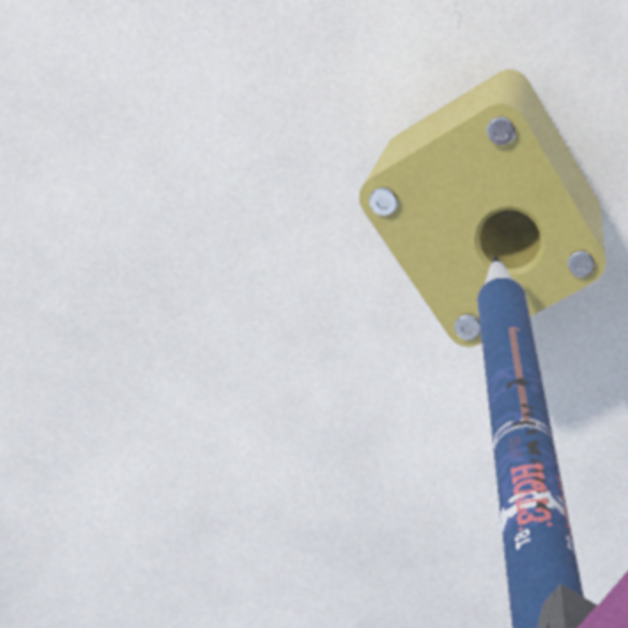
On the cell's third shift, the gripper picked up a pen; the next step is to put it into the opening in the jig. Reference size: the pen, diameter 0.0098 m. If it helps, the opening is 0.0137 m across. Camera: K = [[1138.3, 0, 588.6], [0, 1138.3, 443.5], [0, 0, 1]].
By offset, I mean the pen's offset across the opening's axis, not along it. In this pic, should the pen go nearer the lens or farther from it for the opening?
Nearer

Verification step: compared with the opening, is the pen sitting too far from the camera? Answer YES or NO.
YES

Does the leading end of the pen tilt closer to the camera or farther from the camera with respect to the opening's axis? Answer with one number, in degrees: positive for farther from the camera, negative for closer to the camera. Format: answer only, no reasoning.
-3

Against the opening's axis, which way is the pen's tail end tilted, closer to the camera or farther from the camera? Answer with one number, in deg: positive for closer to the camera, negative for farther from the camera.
-3

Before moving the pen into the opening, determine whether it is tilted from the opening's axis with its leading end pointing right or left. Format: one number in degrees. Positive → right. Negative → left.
-7

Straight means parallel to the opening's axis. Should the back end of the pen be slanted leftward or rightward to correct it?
It should be slanted leftward.
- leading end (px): (495, 258)
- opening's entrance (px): (510, 241)
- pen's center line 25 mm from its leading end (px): (503, 308)
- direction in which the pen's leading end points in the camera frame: [-0.13, -0.53, 0.84]
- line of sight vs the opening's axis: 18 degrees
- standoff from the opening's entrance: 10.0 mm
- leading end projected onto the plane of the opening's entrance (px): (498, 243)
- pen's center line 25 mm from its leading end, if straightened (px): (488, 299)
